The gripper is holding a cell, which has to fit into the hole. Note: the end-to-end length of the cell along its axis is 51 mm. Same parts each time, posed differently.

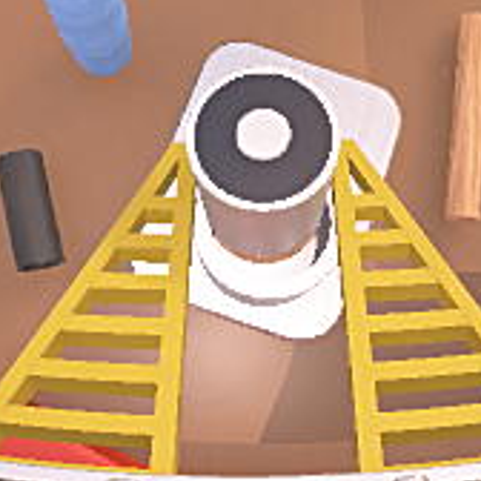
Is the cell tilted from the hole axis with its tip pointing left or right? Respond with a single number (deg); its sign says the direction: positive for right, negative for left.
2.7

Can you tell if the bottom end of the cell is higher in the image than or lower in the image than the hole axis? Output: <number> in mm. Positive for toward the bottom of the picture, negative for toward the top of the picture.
-1.6

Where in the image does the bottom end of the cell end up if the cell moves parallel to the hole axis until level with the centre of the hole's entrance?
[262, 215]

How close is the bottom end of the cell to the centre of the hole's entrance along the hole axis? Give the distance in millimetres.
Hard to tell when looking along the axis: probably 0 to 17 mm. A side view would settle it.

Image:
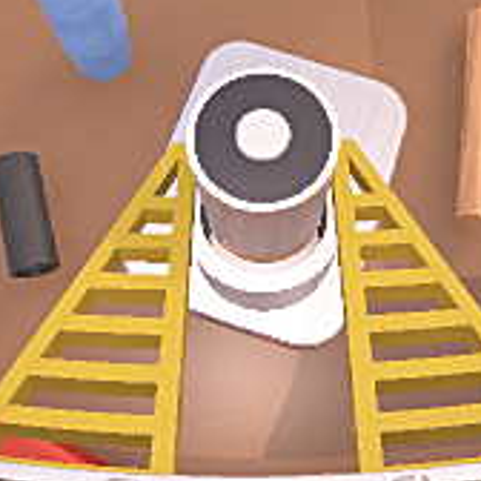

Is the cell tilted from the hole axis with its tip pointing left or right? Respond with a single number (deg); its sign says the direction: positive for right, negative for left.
0.1

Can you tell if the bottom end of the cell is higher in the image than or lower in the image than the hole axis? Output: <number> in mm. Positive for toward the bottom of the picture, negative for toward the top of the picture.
-1.0

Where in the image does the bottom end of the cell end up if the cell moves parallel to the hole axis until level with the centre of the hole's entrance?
[264, 208]

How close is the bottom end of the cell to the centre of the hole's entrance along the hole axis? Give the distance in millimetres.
Hard to tell when looking along the axis: probably 0 to 7 mm. A side view would settle it.

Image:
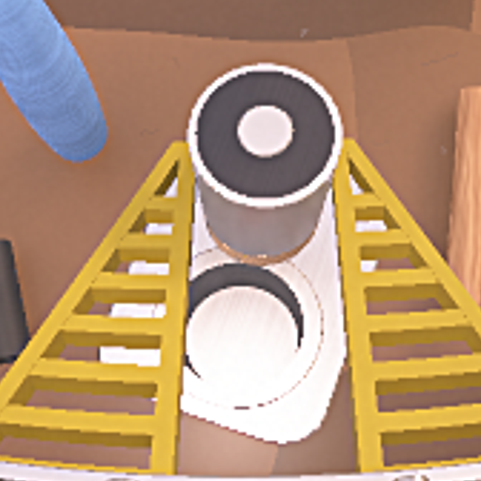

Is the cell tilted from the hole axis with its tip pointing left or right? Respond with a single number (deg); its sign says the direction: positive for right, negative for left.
-1.0

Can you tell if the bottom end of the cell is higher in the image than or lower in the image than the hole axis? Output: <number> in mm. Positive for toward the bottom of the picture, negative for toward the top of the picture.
-26.2

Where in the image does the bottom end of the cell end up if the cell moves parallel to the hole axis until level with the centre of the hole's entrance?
[261, 212]

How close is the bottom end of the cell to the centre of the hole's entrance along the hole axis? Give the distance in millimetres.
Hard to tell when looking along the axis: probably 0 to 8 mm. A side view would settle it.
